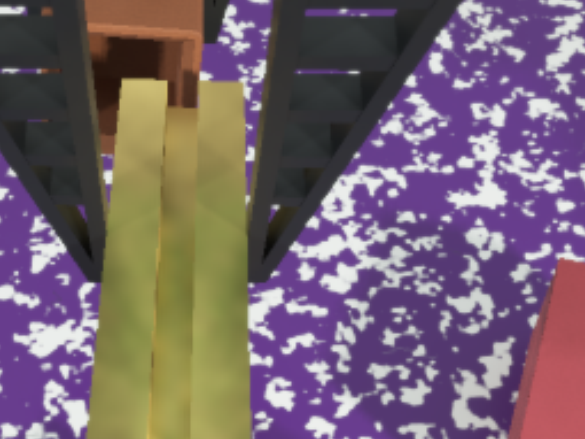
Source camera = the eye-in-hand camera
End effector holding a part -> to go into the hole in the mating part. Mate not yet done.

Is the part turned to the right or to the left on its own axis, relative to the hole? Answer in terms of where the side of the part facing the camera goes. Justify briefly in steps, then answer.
Across its tip, its midline runs from (123, 126) to (241, 129)
Matched to the hole, that would run from (123, 123) to (240, 132)
So it's rolled about 4° to the left
=> left
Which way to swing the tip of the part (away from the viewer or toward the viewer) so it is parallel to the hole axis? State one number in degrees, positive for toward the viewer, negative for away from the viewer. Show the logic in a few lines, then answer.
If it were straight, the part would be seen about 37° from end-on
It's seen about 40° from end-on
Its rear end leans 40 - 37 = 3° away from the viewer, so its tip points toward the viewer
=> -3
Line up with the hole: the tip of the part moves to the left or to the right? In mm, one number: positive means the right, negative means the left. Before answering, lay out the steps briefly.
Tip at (182, 127), hole at (118, 95)
Gap along the axis ≈ 8.1 mm
Pushed straight in, it lands at (183, 99)
Its miss has a component of 64.2 px to the right
Scale that way ≈ 5.71 px/mm
Offset = 64.2 / 5.71 = 11.2 mm
=> -11.2
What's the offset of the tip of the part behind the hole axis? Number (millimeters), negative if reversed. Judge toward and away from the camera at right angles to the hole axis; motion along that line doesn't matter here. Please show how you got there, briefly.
Tip at (182, 127), hole at (118, 95)
Gap along the axis ≈ 8.1 mm
Pushed straight in, it lands at (183, 99)
Its miss has a component of 0.8 px away from the viewer
Scale that way ≈ 4.69 px/mm
Offset = 0.8 / 4.69 = 0.2 mm
=> +0.2
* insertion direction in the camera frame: [0.01, -0.72, 0.69]
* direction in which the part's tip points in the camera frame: [0.03, -0.75, 0.66]
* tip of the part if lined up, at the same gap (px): (116, 123)
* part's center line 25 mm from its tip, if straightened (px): (181, 227)
